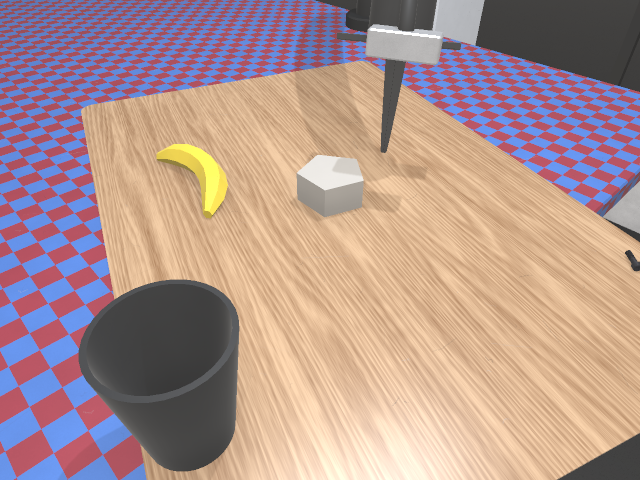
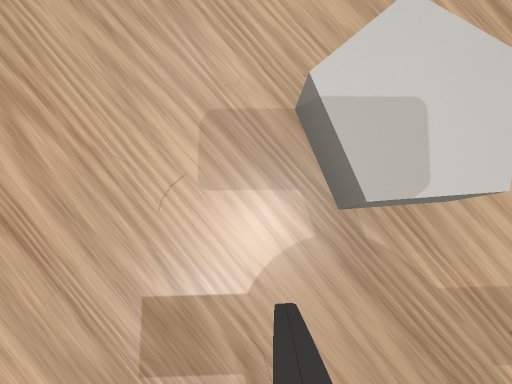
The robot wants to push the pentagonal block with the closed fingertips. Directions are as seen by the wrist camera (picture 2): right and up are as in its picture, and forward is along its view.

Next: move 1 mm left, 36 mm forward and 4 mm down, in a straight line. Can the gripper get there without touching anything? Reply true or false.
false
